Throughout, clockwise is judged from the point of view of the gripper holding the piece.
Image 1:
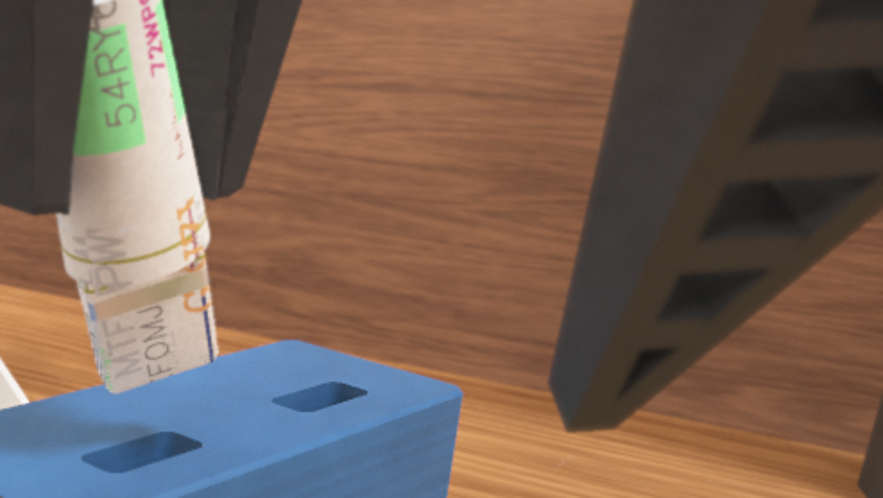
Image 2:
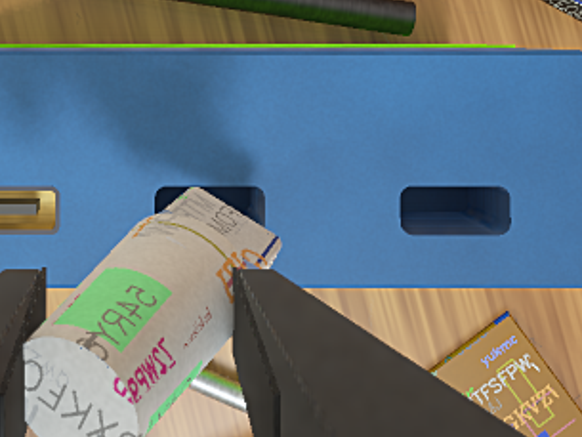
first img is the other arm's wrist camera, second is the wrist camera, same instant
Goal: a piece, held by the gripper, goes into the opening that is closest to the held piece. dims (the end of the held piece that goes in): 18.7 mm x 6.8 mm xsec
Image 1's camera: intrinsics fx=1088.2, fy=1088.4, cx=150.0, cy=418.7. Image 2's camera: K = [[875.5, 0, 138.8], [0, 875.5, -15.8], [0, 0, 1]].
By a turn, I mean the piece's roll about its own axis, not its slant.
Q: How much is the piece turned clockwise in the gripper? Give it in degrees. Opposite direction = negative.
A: 25
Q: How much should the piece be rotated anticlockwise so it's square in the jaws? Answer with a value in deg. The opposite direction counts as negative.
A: 25
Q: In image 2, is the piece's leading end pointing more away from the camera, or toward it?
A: away
